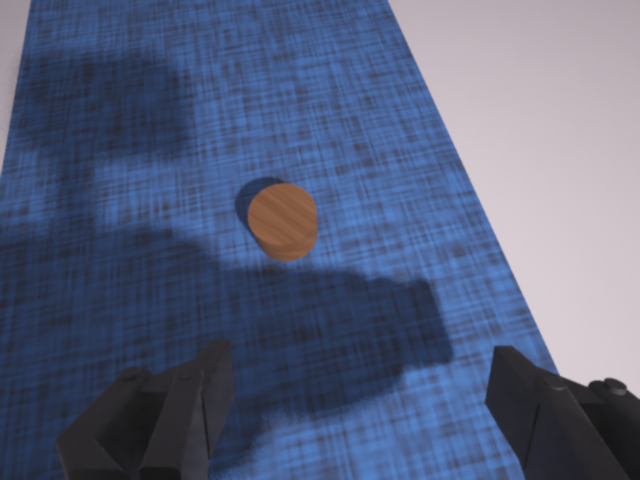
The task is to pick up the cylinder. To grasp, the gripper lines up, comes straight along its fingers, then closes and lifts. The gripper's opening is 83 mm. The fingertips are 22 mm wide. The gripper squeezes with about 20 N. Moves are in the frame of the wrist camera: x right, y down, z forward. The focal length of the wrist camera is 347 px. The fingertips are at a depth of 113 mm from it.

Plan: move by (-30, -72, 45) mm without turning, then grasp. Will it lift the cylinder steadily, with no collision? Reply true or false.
false

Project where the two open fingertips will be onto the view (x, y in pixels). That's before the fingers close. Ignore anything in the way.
(191, 175) and (374, 176)

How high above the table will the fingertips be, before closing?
28 mm
